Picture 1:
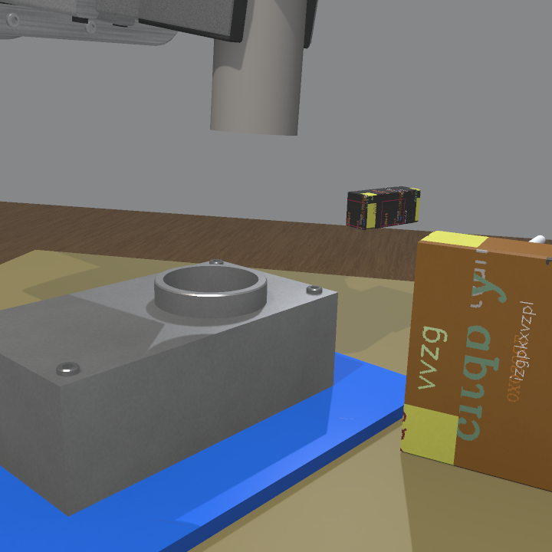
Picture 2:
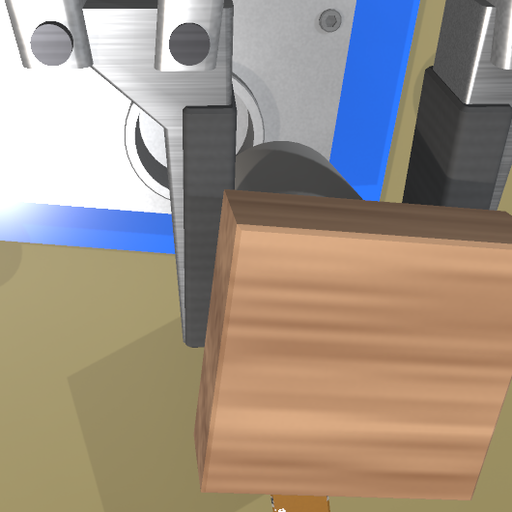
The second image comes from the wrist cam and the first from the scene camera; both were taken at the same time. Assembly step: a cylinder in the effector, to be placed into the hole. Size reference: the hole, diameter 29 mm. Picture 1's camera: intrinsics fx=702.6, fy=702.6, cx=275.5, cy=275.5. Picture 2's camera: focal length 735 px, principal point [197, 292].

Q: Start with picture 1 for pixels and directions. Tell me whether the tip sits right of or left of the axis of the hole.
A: right
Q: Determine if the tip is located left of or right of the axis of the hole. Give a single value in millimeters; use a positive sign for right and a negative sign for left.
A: 12
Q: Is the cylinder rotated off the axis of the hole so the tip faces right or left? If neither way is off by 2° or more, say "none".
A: left
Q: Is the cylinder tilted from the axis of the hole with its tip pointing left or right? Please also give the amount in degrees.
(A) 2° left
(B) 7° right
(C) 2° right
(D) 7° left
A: A
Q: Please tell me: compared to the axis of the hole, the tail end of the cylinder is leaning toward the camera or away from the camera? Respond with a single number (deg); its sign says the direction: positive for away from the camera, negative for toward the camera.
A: 3
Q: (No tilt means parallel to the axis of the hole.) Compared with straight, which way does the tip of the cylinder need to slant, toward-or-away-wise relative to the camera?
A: Away from the camera
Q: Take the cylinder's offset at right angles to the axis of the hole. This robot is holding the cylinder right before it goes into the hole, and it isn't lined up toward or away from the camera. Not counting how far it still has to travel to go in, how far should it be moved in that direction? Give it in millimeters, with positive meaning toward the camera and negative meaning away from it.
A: +10 mm
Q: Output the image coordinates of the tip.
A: [253, 132]
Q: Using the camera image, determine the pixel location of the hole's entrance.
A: [211, 278]
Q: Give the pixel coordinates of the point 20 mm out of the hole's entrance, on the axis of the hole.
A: [211, 213]
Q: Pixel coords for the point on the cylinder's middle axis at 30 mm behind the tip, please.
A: [259, 28]
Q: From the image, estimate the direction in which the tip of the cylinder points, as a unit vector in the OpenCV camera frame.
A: [-0.07, 0.97, 0.22]
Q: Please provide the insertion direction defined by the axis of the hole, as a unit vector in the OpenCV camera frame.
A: [-0.03, 0.96, 0.27]
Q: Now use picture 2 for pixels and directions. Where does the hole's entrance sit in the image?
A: [194, 137]
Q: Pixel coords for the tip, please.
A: [276, 208]
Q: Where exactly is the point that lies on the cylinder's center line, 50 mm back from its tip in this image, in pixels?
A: [343, 333]
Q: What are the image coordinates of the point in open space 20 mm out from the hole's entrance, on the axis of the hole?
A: [195, 159]
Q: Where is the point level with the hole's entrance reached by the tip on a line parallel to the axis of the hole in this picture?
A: [257, 151]
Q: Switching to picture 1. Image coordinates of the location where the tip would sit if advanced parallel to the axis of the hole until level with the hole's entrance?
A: [251, 270]
